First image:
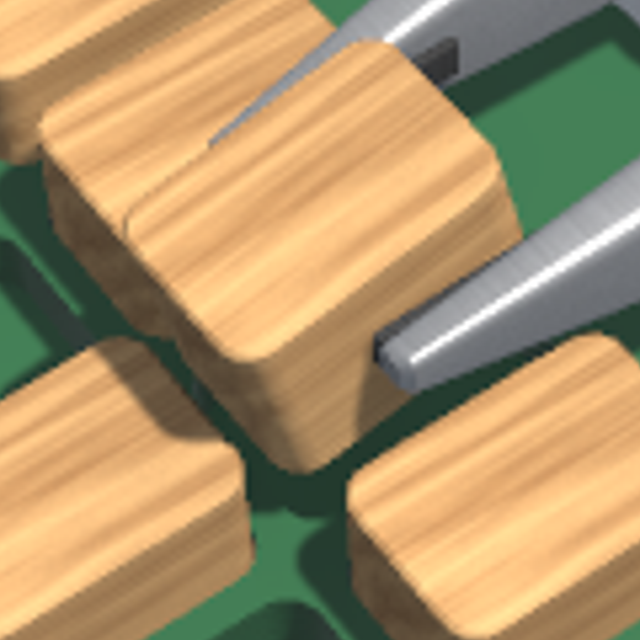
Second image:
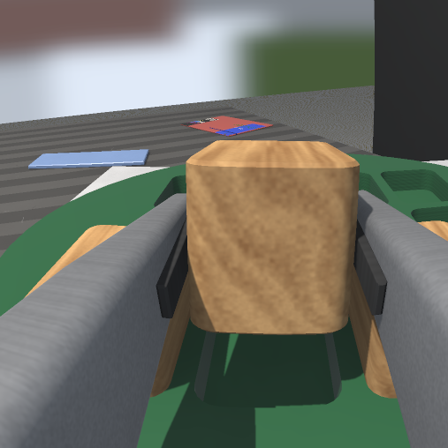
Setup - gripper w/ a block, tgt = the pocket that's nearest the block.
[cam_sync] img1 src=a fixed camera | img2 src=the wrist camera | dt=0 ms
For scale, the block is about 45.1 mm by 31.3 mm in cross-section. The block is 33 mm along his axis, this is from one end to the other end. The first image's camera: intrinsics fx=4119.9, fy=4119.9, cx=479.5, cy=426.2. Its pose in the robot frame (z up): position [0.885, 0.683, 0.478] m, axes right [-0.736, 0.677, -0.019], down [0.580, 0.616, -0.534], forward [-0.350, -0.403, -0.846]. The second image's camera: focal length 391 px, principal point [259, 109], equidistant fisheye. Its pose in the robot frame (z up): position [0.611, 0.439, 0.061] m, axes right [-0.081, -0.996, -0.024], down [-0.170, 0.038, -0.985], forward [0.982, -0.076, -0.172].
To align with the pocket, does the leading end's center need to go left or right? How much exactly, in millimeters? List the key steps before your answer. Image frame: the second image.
Leading end at [269, 286], pocket at [269, 337]
Gap along the axis ≈ 15.7 mm
Pushed straight in, it lands at [269, 333]
Its miss has a component of 0.9 px right
Scale that way ≈ 3.92 px/mm
Offset = 0.9 / 3.92 = 0.2 mm
So: Left, 0.2 mm
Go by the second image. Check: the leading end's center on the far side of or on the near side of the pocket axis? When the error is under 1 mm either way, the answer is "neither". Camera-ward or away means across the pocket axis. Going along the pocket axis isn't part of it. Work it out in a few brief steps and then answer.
The second image: leading end at [269, 286], pocket at [269, 337]
The first image: leading end at [359, 317], pocket at [375, 373]
Let g be the gap along the axis, d the offset away from the second image's camera, and s the offset to the right in the second image
s ≈ 0.2 mm
In the second image it looks 12.7 mm out along the axis: 0.73 g + 0.69 d = 12.7
In the first image it looks 7.8 mm out along the axis: 0.55 g - 0.46 d + 0.7 s = 7.8
Solving: g = 15.6 mm, d = 1.9 mm
So: Far side
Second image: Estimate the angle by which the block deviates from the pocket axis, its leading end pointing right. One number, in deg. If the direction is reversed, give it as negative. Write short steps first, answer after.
Leading end at [269, 286]
30 mm back along its center line: [271, 163]
If it were straight, that would be at [266, 169]
The difference has a component of 5.3 px right
At about 4.63 px/mm, that's 5.3 / 4.63 = 1.1 mm
Its back end leans asin(1.1 / 30) = 2° that way, so its leading end points left
So: -2
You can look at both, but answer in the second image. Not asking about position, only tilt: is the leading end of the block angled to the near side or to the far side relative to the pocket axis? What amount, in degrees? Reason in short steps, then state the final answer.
If it were straight, the block would be seen about 54° from end-on
It's seen about 64° from end-on
Its back end leans 64 - 54 = 10° to the far side, so its leading end points to the near side
So: Near side, 10°
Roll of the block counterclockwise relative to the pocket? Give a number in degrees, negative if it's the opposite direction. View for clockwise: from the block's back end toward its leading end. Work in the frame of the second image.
1
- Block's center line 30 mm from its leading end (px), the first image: [313, 207]
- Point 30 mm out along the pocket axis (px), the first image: [366, 252]
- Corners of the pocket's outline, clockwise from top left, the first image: [175, 378], [440, 217], [575, 368], [307, 536]
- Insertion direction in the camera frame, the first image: [0.02, 0.53, 0.85]
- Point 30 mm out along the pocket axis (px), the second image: [267, 239]
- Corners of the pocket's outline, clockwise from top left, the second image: [216, 286], [323, 285], [345, 404], [190, 404]
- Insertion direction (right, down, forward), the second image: [0.02, 0.98, 0.17]
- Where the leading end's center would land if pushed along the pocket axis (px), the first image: [364, 378]
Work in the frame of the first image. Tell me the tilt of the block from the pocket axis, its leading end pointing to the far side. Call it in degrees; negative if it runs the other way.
4
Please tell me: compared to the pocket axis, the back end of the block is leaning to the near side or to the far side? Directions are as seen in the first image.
Near side
